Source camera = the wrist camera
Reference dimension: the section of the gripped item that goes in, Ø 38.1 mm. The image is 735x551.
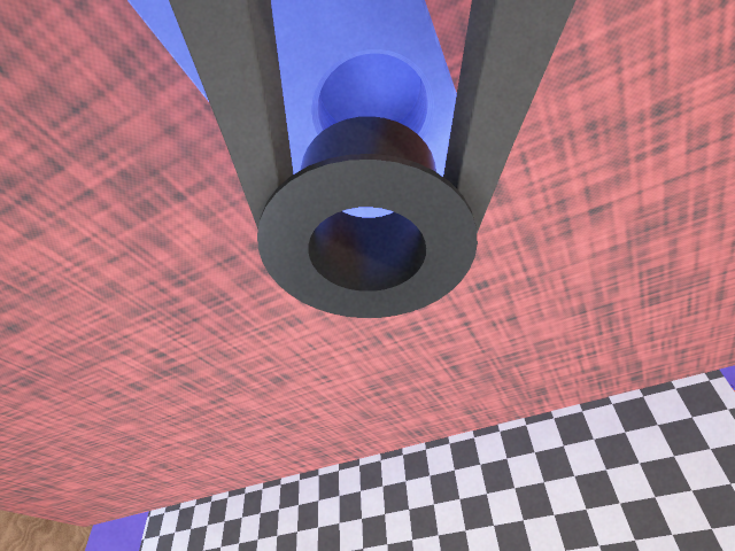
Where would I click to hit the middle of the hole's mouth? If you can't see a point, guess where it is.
(373, 113)
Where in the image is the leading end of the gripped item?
(368, 179)
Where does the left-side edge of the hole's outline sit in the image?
(318, 120)
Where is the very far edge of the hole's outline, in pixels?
(378, 160)
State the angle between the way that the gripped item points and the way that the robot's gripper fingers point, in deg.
90 deg
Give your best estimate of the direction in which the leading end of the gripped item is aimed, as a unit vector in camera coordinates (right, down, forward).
[0.01, -0.74, 0.67]
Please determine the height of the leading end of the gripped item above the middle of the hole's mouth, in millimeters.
40 mm
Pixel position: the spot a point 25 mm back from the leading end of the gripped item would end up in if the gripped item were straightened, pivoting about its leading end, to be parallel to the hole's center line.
(374, 240)
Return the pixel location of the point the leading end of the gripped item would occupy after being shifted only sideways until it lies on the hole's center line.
(382, 183)
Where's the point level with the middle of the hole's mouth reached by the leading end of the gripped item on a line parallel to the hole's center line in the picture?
(361, 109)
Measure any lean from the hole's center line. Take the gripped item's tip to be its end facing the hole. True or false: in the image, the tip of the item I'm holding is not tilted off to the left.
True
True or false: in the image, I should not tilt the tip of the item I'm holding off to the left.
False
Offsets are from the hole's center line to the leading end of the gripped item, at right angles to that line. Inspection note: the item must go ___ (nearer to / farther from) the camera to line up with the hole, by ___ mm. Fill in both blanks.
Farther from, 2 mm
